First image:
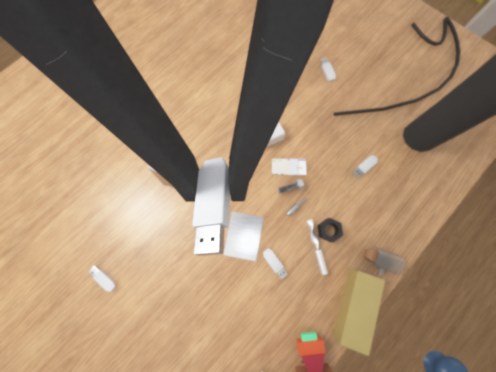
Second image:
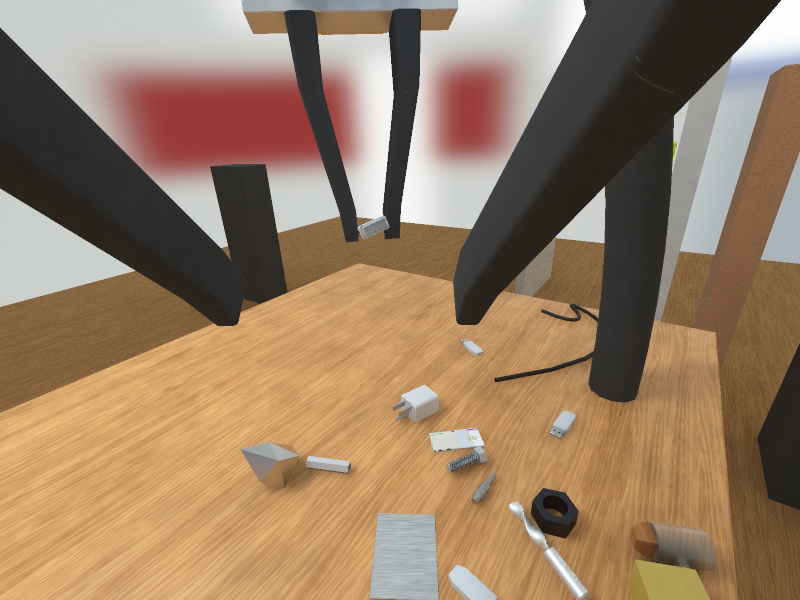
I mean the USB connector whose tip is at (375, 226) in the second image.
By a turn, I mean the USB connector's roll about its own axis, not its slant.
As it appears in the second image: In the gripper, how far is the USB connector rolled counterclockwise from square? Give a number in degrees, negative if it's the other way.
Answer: 20
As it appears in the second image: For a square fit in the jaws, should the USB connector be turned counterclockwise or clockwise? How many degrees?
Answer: clockwise, 20°
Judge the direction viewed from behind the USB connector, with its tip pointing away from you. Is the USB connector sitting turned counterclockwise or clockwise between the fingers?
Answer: clockwise
